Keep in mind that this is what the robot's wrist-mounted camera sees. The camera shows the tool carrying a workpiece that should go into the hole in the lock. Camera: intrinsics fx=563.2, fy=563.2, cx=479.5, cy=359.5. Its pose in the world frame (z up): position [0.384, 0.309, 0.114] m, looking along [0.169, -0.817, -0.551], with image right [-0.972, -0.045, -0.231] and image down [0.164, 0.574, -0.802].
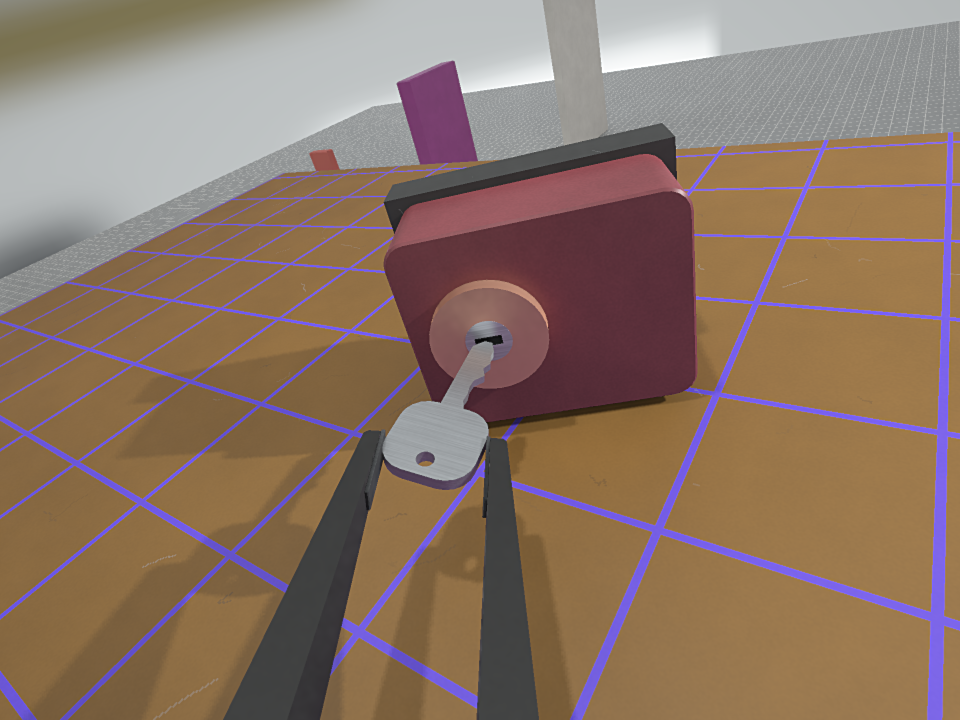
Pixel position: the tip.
[488, 345]
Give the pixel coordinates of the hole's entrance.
[488, 341]
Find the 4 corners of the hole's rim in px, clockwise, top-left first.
[474, 339], [501, 334], [503, 343], [476, 348]
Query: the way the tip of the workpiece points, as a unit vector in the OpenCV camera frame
[0.32, -0.61, 0.73]
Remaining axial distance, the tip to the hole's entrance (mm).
1.6 mm
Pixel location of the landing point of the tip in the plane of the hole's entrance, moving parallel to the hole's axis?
[488, 341]
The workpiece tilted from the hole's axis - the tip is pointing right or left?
right
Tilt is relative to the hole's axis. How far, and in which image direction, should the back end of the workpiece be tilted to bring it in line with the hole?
16° to the right
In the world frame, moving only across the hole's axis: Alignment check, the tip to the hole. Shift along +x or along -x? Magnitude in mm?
0.1 mm -x
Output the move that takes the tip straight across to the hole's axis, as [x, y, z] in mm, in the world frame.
[-0.1, 0.0, 0.2]
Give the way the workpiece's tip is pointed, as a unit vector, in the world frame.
[-0.29, -0.96, 0.01]
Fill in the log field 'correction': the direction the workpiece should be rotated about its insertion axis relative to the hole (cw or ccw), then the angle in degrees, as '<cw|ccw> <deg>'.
ccw 16
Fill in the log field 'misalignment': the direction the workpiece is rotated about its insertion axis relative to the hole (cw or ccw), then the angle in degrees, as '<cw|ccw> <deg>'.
cw 16
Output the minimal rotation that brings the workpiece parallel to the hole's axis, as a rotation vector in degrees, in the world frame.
[1, 0, 17]
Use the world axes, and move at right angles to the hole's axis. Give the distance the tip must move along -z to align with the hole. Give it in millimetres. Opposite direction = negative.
-0.2
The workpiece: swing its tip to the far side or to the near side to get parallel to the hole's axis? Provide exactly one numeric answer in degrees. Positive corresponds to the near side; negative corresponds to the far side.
-5
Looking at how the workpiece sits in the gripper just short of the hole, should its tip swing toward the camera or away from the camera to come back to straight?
Its tip should swing 5° away from the camera.
